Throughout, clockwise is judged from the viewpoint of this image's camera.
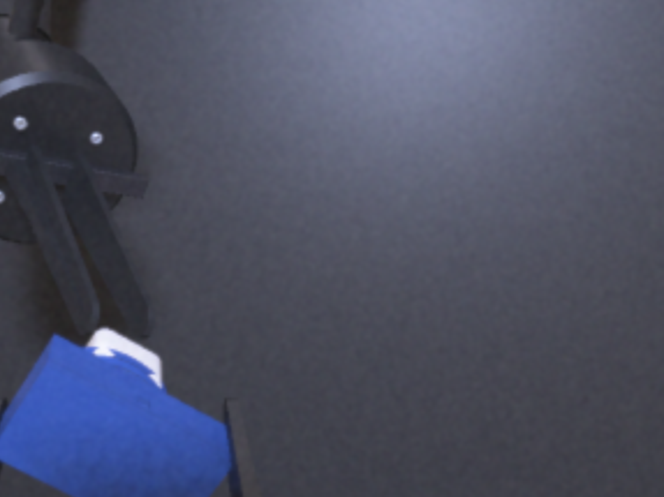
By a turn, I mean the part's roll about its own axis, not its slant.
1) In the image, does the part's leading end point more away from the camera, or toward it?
Away

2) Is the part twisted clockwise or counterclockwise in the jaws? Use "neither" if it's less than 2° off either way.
Clockwise

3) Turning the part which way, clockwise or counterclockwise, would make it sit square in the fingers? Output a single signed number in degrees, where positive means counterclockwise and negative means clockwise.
+32
